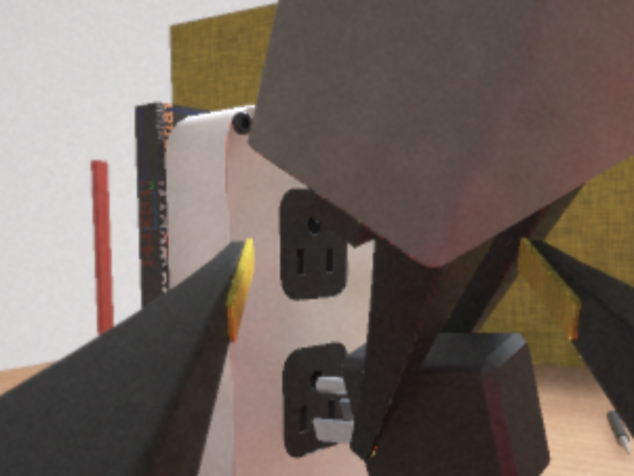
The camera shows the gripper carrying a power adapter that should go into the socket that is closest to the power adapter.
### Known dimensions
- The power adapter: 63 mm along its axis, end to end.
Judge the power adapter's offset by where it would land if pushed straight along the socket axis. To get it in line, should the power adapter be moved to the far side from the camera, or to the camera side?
To the far side from the camera, 5 mm.
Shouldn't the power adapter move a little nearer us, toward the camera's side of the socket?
No
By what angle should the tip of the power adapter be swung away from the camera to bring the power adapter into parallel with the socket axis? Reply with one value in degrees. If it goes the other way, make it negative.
-1
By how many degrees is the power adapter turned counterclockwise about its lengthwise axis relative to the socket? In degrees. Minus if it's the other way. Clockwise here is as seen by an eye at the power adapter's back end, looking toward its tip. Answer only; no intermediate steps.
15
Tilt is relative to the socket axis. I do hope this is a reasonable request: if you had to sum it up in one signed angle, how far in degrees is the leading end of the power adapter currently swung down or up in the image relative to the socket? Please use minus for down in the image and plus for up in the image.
-4°
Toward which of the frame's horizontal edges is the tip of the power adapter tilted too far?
Toward the bottom edge
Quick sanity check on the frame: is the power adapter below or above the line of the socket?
Below
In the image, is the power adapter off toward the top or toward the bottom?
Bottom
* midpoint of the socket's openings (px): x=318, y=398
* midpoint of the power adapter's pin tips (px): x=325, y=403
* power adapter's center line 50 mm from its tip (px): x=475, y=414
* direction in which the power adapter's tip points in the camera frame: [-0.77, 0.04, 0.64]
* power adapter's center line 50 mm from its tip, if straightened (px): x=475, y=430
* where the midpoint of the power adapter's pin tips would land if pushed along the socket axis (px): x=306, y=399
